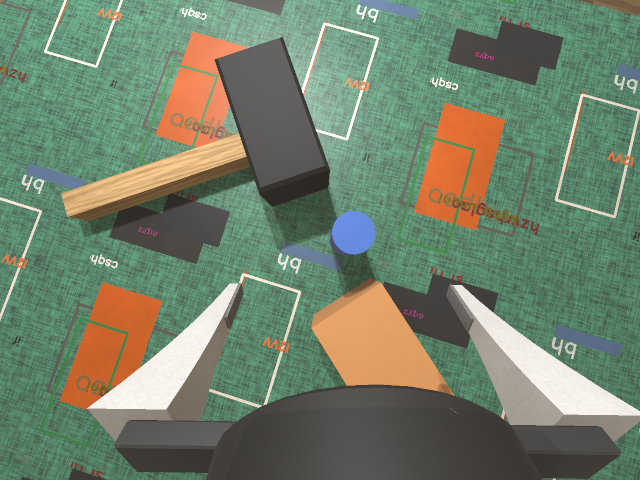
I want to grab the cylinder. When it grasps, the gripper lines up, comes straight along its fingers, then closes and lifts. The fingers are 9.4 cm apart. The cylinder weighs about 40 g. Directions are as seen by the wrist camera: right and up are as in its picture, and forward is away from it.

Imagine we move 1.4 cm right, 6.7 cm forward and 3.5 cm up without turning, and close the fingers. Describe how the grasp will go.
It's held firmly, and lifts cleanly.

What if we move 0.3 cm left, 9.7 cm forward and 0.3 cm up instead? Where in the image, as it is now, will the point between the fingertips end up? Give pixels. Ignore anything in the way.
[329, 263]

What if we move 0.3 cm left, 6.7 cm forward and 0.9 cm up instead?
[331, 258]
